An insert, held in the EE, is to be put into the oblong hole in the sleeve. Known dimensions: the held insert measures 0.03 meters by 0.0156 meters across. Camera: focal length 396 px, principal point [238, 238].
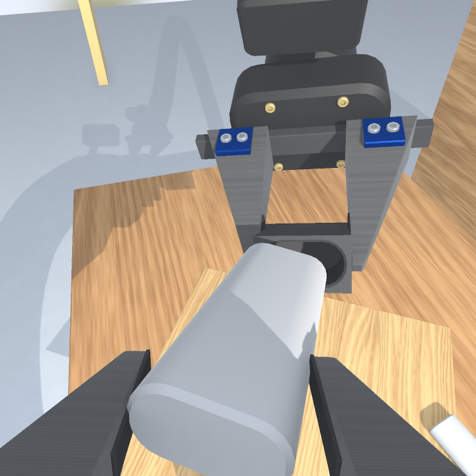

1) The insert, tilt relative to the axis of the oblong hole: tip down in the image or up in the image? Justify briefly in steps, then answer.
Tip at [284, 268]
50 mm back along its center line: [249, 343]
If it were straight, that would be at [261, 308]
The difference has a component of 36.9 px down in the image
At about 4.14 px/mm, that's 36.9 / 4.14 = 8.9 mm
Its tail end leans asin(8.9 / 50) = 10° that way, so its tip points up in the image
=> Up
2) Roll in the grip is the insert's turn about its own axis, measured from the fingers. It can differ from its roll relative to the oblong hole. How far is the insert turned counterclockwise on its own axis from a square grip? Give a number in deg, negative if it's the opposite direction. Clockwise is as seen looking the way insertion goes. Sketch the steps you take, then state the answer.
Across its tip, its midline runs from [247, 257] to [322, 279]
Square in the fingers, that would run from [247, 263] to [323, 273]
So it's rolled about 10° clockwise
=> -10
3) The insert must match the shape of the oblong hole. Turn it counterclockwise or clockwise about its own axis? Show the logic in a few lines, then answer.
Across its tip, its midline runs from [247, 257] to [322, 279]
Matched to the oblong hole, that would run from [247, 267] to [323, 269]
So it's rolled about 16° clockwise
=> Counterclockwise
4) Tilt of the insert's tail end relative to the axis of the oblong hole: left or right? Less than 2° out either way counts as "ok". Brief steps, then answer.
Tip at [284, 268]
50 mm back along its center line: [249, 343]
If it were straight, that would be at [261, 308]
The difference has a component of 12.2 px left
At about 4.23 px/mm, that's 12.2 / 4.23 = 2.9 mm
Its tail end leans asin(2.9 / 50) = 3° that way, so its tip points right
=> Left
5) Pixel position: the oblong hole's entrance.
[301, 264]
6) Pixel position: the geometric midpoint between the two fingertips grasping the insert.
[229, 362]
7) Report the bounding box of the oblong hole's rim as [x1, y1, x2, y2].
[260, 242, 344, 286]
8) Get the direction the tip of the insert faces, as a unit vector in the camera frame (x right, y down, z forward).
[0.27, -0.28, 0.92]
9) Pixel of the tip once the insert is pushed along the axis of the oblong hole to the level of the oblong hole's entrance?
[286, 264]
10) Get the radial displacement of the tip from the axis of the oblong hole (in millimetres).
5.6 mm
